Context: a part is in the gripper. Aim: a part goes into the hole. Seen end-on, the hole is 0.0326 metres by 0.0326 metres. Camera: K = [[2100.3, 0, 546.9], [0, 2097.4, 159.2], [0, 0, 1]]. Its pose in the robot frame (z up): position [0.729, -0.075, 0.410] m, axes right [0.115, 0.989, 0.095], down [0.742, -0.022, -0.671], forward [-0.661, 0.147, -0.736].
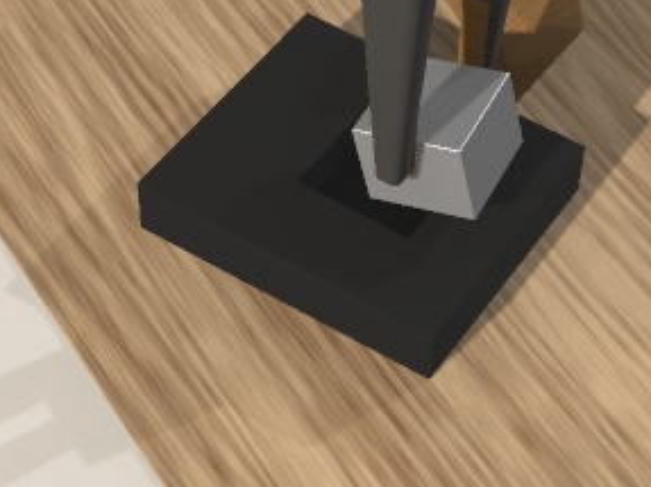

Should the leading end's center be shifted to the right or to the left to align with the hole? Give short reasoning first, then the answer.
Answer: Leading end at (447, 169), hole at (387, 169)
Gap along the axis ≈ 4.2 mm
Pushed straight in, it lands at (446, 180)
Its miss has a component of 59.0 px to the right
Scale that way ≈ 4.0 px/mm
Offset = 59.0 / 4.0 = 14.8 mm
Answer: Left

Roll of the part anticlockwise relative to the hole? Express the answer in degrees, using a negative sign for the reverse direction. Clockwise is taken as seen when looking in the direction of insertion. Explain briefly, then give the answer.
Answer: Across its leading end, its midline runs from (395, 159) to (499, 180)
Matched to the hole, that would run from (398, 154) to (496, 184)
So it's rolled about 6° anticlockwise
Answer: 6

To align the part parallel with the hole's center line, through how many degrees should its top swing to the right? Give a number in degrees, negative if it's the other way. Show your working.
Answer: Leading end at (447, 169)
20 mm back along its center line: (433, 110)
If it were straight, that would be at (452, 114)
The difference has a component of 18.8 px to the left
At about 4.14 px/mm, that's 18.8 / 4.14 = 4.5 mm
Its top leans asin(4.5 / 20) = 13° that way, so its leading end points to the right
Answer: 13

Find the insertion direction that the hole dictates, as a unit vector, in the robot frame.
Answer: [0.00, 0.00, -1.00]

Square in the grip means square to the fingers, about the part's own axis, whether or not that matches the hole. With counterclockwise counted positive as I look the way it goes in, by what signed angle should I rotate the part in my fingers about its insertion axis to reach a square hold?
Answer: -6°

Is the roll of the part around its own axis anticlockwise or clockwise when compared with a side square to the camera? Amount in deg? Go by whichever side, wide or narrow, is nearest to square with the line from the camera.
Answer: Clockwise, 34 degrees

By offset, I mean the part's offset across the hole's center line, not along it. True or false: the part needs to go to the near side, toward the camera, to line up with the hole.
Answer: False

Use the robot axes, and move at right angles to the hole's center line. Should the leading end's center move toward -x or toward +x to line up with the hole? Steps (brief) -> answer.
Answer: Move to the right ≈ -14.7 mm, along [0.13, 0.99, 0.00]
Move away from the viewer ≈ 2.5 mm, along [-0.99, 0.13, 0.00]
x: -14.7 × 0.13 + 2.5 × -0.99 = -4.4 mm
Answer: -x

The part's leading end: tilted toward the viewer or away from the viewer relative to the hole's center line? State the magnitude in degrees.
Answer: Toward, 4 degrees

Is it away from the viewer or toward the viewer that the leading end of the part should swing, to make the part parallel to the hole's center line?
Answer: Away

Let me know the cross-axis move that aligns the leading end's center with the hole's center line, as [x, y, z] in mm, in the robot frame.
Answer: [-4.4, -14.3, 0.0]
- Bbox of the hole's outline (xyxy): [296, 103, 476, 238]
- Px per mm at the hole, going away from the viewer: 3.0
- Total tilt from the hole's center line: 14 degrees
